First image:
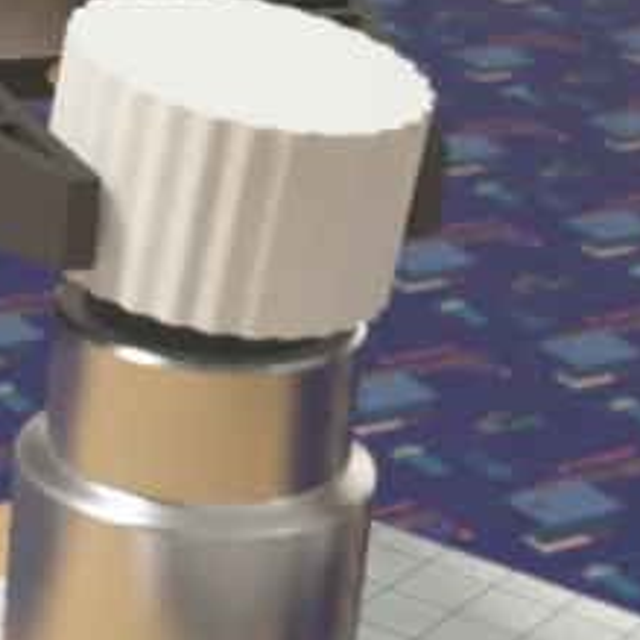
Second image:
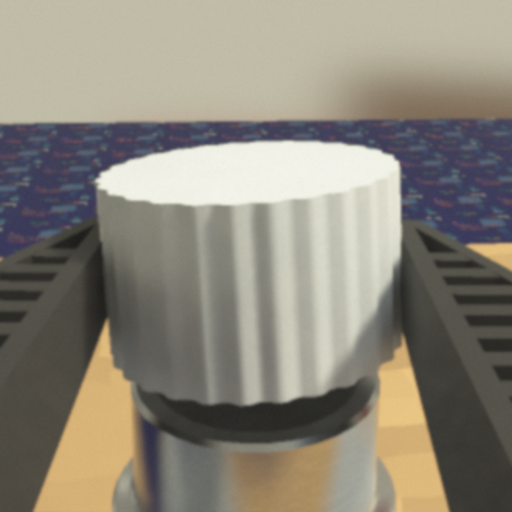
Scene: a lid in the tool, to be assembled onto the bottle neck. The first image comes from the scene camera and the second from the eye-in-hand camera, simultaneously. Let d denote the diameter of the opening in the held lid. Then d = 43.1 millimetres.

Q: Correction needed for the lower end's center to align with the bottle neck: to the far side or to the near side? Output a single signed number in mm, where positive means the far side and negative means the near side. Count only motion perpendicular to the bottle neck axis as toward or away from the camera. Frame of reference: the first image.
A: -0.1
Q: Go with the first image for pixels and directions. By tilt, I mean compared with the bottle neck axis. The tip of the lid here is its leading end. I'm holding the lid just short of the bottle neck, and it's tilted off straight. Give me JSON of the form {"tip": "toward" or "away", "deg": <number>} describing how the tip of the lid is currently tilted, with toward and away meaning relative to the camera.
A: {"tip": "away", "deg": 2}
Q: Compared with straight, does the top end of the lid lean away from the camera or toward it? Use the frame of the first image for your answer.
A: toward
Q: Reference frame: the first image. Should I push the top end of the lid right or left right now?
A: Left
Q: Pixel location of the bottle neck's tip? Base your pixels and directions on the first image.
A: (211, 306)
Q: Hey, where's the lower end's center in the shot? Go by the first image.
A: (213, 257)
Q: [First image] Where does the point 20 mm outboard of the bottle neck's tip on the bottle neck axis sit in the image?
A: (224, 166)
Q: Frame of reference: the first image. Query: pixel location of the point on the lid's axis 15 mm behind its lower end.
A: (234, 154)
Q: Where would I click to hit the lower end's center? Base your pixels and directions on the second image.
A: (258, 336)
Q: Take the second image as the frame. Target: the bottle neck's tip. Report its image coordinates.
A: (256, 372)
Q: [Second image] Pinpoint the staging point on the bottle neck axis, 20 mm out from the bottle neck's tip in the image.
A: (257, 262)
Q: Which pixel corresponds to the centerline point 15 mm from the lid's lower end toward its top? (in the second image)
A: (253, 248)
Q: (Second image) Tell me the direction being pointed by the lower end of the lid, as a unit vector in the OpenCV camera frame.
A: [0.05, 0.98, 0.17]
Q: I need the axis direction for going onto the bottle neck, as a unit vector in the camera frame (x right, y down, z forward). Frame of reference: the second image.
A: [-0.02, 0.97, 0.25]
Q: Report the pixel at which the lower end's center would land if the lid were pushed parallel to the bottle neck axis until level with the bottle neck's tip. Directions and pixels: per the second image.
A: (257, 373)
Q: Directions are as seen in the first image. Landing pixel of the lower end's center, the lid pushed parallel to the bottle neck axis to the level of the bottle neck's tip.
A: (208, 305)
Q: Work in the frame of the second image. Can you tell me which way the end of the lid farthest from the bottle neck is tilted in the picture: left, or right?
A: Left
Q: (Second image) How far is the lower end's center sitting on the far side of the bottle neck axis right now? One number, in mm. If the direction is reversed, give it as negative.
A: -0.3
